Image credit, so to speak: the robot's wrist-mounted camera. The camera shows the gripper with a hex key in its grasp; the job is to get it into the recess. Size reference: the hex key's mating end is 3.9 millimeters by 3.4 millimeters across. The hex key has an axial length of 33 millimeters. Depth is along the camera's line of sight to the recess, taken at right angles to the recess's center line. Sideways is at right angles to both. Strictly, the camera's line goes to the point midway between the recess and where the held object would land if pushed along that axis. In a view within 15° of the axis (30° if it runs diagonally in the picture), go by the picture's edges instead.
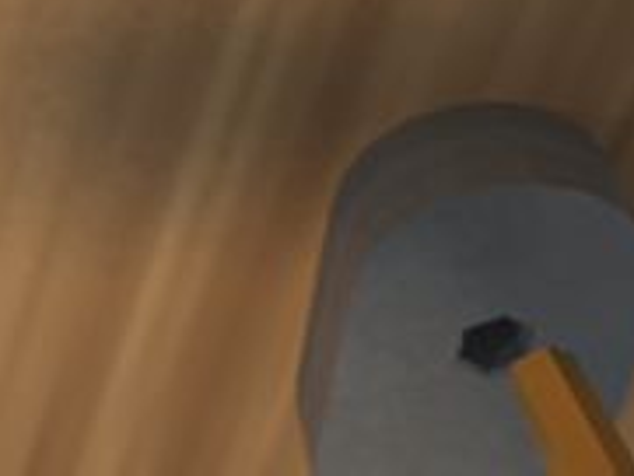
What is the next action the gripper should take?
Swing the hex key's back end 8 deg to the left and 6 deg nearer to the camera, pivoting on its leading end. Twist it 4 deg clockwise, as seen from its back end. Shift the hex key 1.6 mm to the left and 3.1 mm further from the camera. Then guide it straight in.
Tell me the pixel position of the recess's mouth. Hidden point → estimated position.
(498, 348)
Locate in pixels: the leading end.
(537, 367)
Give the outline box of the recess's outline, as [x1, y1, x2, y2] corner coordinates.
[460, 320, 536, 375]
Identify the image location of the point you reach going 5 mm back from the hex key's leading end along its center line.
(585, 455)
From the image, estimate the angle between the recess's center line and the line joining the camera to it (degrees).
51
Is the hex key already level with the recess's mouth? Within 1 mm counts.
No
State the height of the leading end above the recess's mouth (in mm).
4.2
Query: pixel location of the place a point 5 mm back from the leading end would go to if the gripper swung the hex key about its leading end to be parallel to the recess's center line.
(569, 453)
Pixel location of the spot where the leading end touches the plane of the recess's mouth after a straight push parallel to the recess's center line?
(513, 301)
